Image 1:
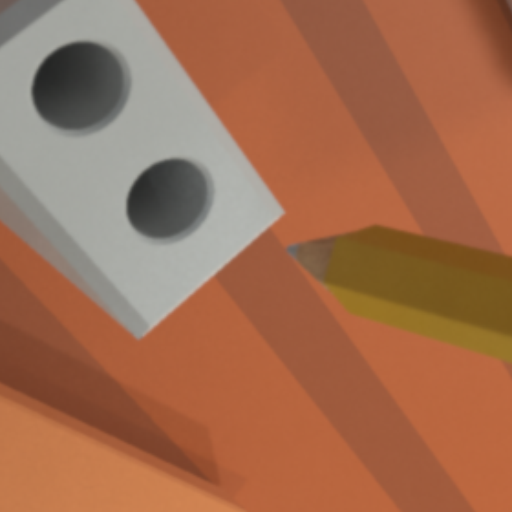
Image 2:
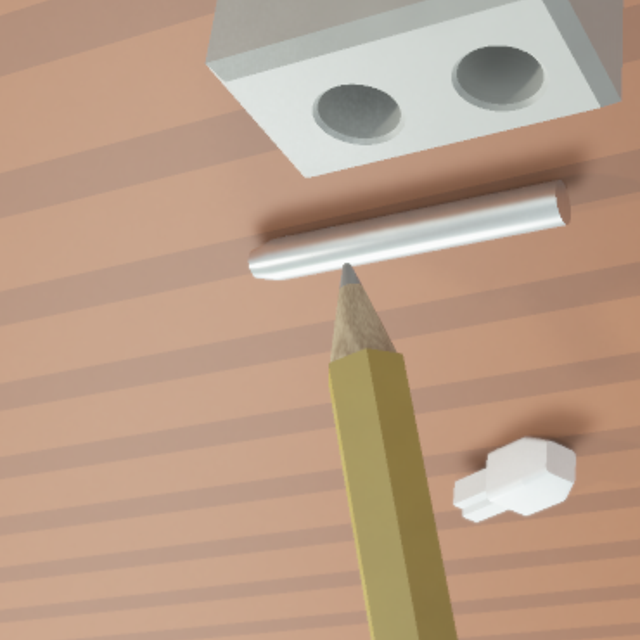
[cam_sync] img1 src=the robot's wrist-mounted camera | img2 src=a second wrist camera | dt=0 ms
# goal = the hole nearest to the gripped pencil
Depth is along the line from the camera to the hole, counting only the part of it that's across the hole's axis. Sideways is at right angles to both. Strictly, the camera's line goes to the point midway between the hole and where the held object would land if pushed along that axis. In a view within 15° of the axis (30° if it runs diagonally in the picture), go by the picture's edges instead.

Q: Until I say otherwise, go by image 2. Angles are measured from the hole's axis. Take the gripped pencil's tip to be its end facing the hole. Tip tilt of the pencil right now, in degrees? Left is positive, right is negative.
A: +15°
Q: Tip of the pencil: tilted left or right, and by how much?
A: Left by 15°
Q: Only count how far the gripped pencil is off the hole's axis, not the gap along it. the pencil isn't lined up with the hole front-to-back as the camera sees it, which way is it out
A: back, away from the camera
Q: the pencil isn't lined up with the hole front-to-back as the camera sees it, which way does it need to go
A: forward, toward the camera
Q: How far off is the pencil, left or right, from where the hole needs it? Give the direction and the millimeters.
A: 0.7 mm right
